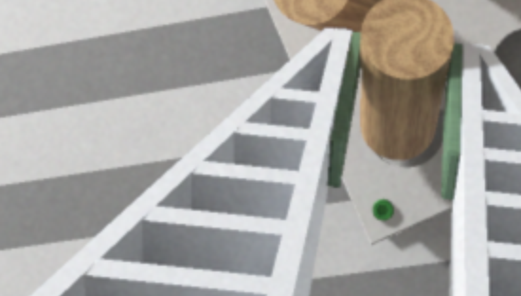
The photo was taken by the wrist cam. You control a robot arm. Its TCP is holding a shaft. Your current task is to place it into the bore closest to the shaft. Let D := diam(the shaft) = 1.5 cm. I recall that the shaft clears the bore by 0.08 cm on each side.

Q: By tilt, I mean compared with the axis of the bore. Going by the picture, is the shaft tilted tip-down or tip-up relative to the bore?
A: tip-down

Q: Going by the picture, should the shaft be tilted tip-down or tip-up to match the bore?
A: tip-up

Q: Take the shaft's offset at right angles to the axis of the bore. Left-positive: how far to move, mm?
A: -0.6 mm

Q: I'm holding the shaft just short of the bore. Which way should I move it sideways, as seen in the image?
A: Right.

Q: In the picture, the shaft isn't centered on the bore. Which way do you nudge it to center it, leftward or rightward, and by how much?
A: Rightward, 0.6 mm

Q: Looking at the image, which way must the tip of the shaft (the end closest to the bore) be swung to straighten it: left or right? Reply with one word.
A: right
